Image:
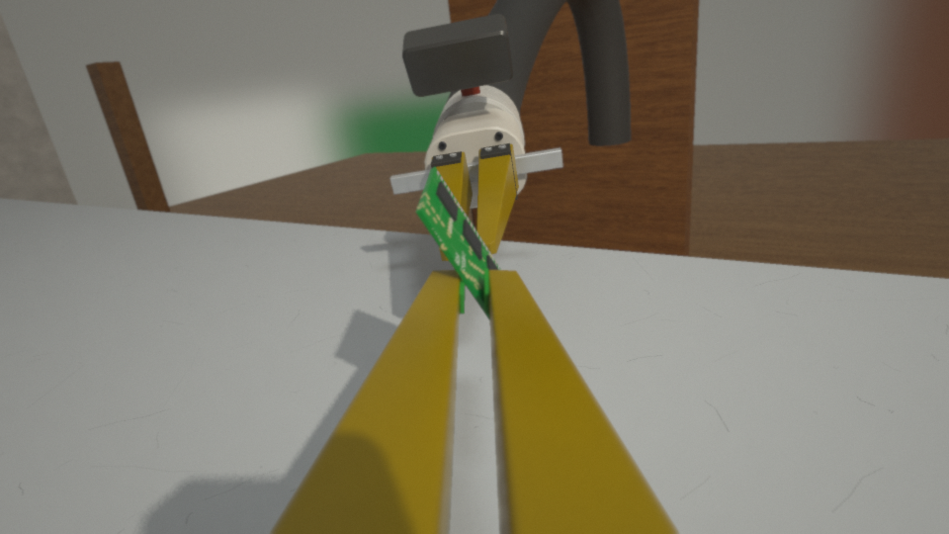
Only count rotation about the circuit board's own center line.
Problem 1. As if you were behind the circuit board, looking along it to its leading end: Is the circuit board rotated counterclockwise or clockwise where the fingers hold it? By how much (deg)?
31 deg counterclockwise
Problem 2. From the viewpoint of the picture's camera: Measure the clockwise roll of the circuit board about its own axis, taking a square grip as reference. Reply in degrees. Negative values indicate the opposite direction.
-31
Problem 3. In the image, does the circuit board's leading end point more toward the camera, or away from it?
Away
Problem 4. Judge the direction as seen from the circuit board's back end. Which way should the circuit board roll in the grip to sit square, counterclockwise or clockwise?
Clockwise
